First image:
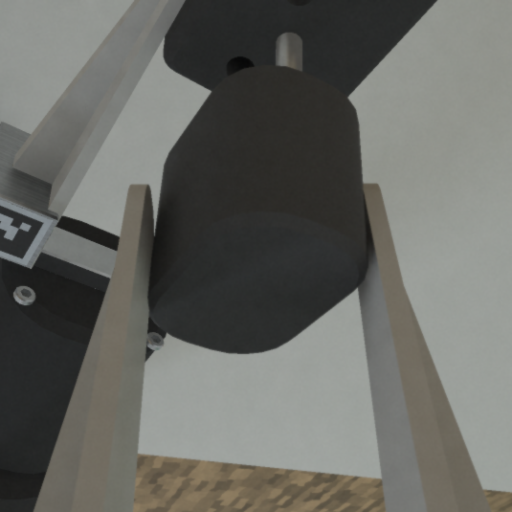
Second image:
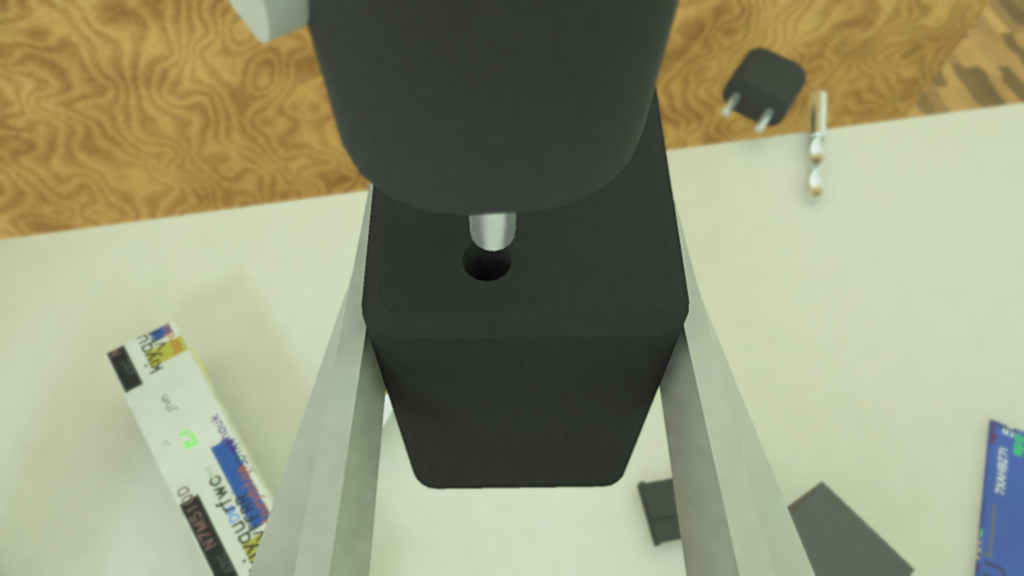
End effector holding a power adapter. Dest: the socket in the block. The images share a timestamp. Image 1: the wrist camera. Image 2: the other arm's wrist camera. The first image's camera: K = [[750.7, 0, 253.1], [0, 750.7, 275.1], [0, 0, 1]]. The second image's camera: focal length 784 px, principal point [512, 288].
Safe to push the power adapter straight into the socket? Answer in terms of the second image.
Not yet. Tilt the power adapter's back end 6° away from the viewer, pivoting on its tip. Turn it 4° clockwise, as seen from its back end. Move the power adapter 3 mm away from the viewer. Then guide it straight in.

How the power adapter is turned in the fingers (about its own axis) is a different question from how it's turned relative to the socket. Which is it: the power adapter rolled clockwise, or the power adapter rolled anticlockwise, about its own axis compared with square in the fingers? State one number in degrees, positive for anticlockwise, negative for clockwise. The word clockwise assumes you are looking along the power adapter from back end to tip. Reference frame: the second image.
-29
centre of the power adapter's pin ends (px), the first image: [260, 79]
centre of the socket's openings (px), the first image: [268, 32]
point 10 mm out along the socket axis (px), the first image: [270, 64]
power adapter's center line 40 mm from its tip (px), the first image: [252, 266]
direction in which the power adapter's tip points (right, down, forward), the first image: [0.03, -0.82, 0.57]
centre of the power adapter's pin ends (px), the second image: [486, 153]
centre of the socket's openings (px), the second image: [487, 192]
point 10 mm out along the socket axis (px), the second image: [485, 133]
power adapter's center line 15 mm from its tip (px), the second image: [485, 51]
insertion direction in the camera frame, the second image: [0.00, 0.52, 0.85]
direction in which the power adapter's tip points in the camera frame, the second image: [-0.02, 0.43, 0.90]
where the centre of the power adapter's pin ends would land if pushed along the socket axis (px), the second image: [488, 214]
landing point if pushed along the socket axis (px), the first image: [259, 45]

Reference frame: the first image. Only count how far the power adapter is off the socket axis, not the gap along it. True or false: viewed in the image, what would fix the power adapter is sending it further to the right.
True
